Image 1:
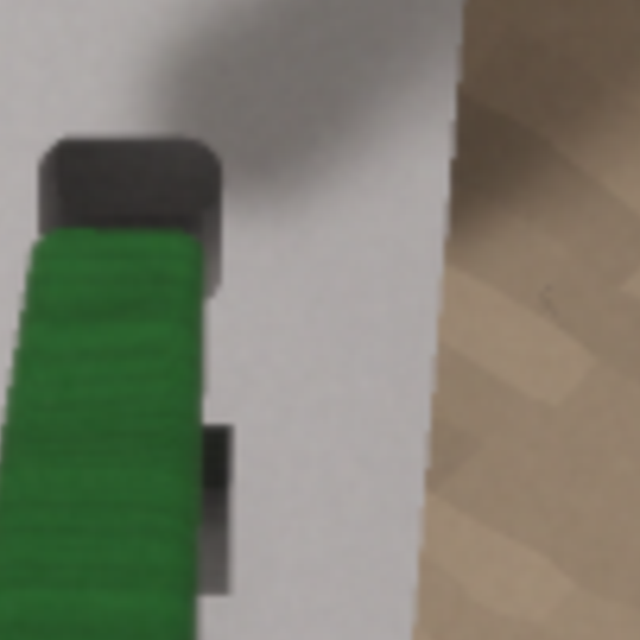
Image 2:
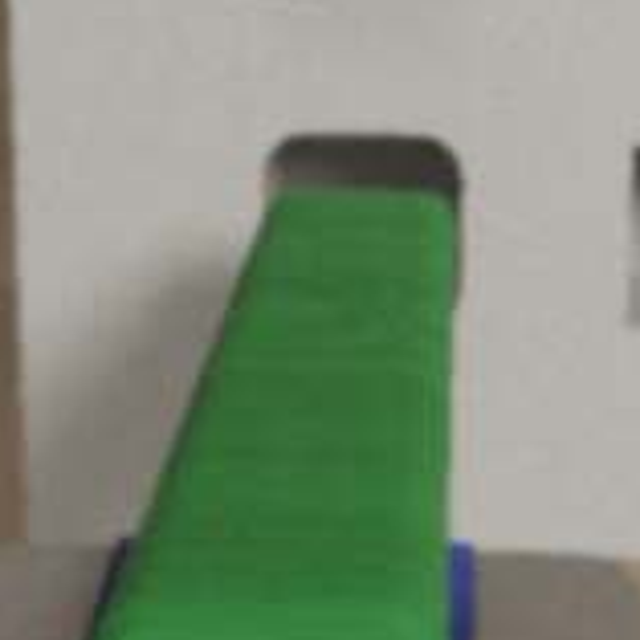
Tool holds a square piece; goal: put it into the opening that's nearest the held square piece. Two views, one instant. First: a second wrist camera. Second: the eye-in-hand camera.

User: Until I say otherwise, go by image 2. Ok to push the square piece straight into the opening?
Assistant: Yes. It's lined up and straight, so guide it straight in.
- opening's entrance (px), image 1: (130, 225)
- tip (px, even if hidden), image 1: (118, 307)
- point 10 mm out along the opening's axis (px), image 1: (126, 275)
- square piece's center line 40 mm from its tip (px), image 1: (94, 574)
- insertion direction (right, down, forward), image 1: [0.02, -0.62, 0.78]
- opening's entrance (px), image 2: (362, 233)
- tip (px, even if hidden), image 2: (358, 283)
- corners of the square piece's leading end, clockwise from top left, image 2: (274, 198), (444, 201), (441, 366), (274, 364)
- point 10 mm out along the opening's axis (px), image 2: (357, 258)
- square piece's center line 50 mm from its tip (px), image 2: (323, 470)
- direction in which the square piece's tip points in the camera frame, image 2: [0.01, -0.27, 0.96]
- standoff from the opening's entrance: 16.9 mm
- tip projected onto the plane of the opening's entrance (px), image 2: (367, 238)
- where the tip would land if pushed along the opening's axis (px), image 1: (126, 220)

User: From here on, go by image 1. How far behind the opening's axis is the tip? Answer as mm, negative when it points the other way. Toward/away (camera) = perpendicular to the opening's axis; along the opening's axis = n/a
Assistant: -0.4
